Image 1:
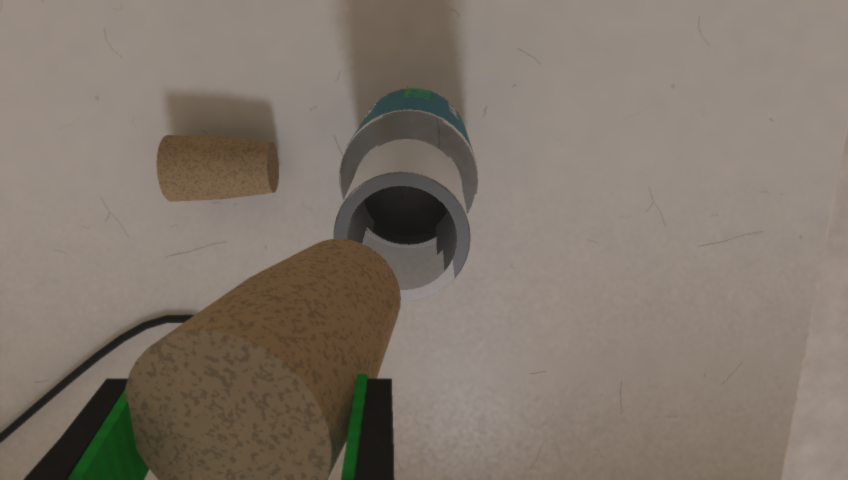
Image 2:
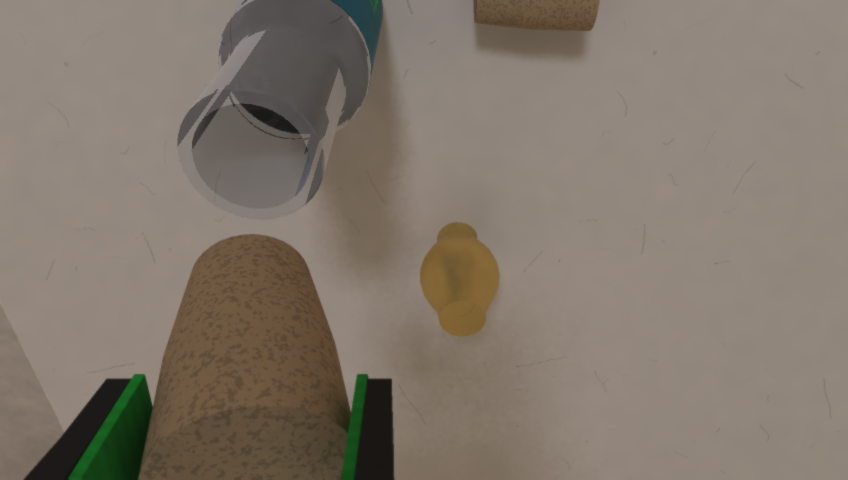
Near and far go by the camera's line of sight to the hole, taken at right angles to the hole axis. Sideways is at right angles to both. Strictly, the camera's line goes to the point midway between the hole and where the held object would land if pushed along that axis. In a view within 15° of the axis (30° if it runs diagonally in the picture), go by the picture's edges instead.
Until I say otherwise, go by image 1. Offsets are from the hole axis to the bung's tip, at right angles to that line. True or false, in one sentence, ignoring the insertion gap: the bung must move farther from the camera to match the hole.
True, it must move farther from the camera.
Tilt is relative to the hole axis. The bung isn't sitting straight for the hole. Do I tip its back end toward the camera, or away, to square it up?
Toward
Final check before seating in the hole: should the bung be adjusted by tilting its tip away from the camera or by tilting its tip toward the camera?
It should be adjusted by tilting its tip 3.2° away from the camera.
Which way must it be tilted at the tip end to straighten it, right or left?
left
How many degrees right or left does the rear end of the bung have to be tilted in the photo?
12.7° right.
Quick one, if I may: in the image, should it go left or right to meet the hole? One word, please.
right
